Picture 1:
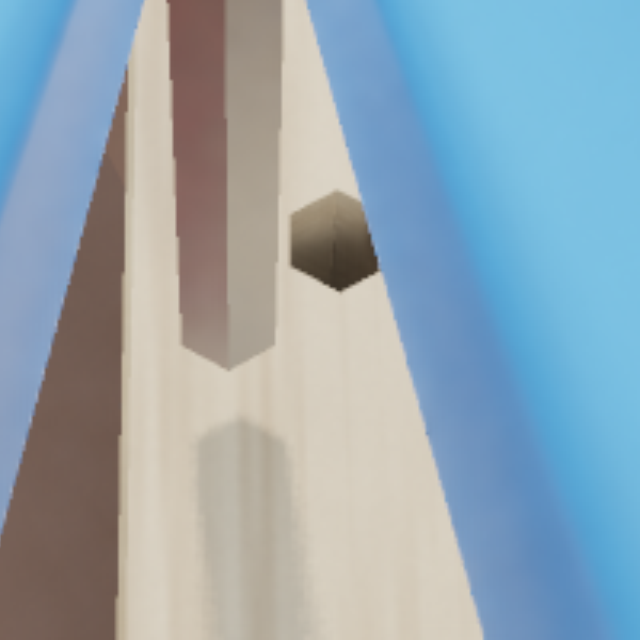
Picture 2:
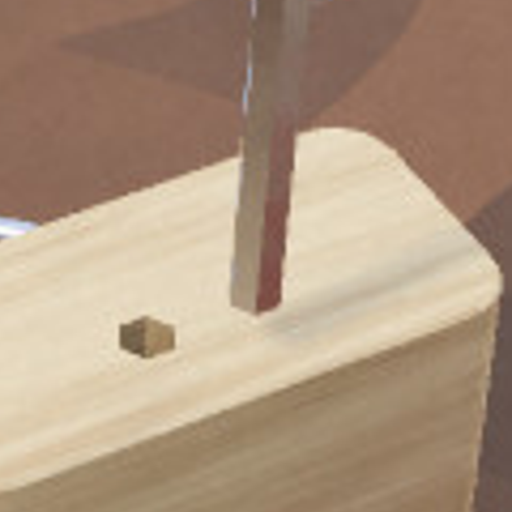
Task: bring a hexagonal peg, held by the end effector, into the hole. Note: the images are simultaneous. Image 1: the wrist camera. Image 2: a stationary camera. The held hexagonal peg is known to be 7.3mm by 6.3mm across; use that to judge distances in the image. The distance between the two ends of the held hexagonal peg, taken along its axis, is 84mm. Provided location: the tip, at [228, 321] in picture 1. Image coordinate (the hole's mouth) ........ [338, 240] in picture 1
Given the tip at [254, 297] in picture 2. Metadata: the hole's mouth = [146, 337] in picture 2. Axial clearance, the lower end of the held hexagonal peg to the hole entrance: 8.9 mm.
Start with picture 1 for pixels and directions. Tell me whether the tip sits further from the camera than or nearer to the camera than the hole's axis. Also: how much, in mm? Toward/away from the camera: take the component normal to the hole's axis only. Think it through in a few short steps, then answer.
Picture 1: tip at [228, 321], hole at [338, 240]
Picture 2: tip at [254, 297], hole at [146, 337]
Let g be the gap along the axis, d the offset away from picture 1's camera, and s the offset to the right in picture 1
s ≈ -7.5 mm
In picture 1 it looks -6.0 mm out along the axis: 0.46 g + 0.89 d + 0.04 s = -6.0
In picture 2 it looks 5.7 mm out along the axis: 0.73 g - 0.33 d + 0.59 s = 5.7
Solving: g = 8.9 mm, d = -11.0 mm
So: nearer, 11.0 mm
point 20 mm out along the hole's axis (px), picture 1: [347, 101]
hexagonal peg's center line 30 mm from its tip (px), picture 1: [226, 101]
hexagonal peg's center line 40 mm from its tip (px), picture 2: [277, 50]
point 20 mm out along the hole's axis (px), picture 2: [153, 220]
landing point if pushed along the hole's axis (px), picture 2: [250, 349]
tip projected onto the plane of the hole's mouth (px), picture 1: [228, 377]
